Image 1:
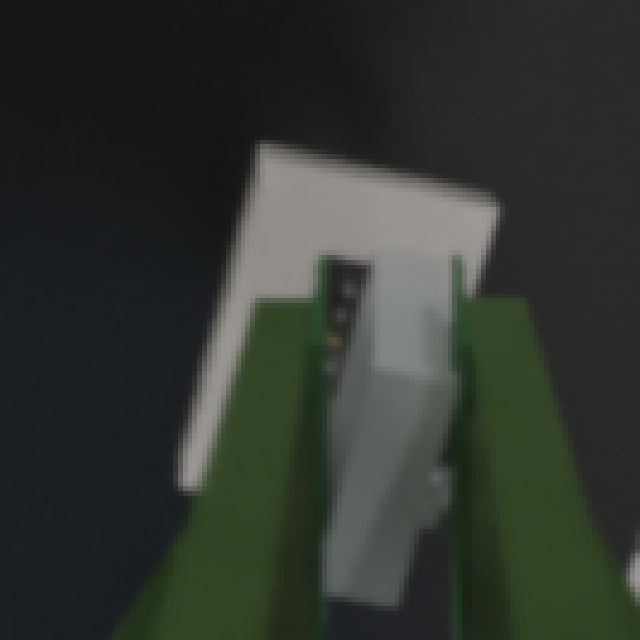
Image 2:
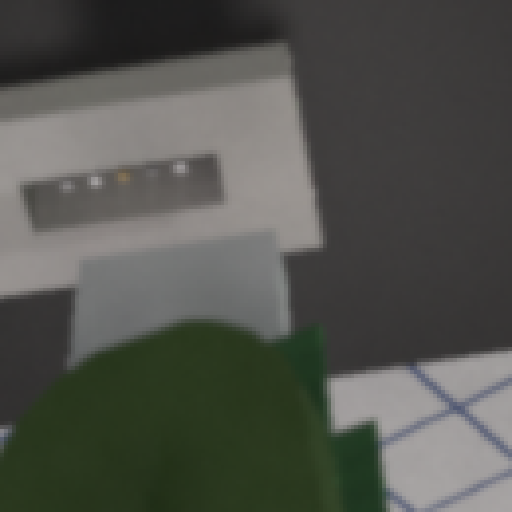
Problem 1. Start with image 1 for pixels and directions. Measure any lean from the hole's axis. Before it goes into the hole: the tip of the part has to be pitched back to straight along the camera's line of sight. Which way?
Toward the lens

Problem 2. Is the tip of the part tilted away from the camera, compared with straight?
Yes

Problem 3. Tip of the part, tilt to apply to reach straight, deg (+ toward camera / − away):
3.3°

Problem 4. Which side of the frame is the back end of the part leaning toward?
Left

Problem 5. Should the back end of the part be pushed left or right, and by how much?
Right, 8.3°

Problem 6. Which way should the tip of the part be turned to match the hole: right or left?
Left

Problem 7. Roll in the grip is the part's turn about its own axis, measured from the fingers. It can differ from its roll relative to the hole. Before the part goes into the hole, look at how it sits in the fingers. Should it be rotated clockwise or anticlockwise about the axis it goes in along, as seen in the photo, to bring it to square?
It should be rotated anticlockwise.

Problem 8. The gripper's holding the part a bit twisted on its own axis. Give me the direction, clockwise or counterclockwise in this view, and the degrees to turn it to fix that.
Counterclockwise, 13.9°

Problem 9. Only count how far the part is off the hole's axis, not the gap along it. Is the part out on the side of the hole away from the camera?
No

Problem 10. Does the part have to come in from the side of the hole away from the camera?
No

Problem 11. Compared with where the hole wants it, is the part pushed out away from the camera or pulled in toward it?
Pulled in

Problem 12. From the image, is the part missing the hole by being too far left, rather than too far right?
No

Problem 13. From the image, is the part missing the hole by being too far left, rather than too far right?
No

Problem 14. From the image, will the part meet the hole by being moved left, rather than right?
Yes
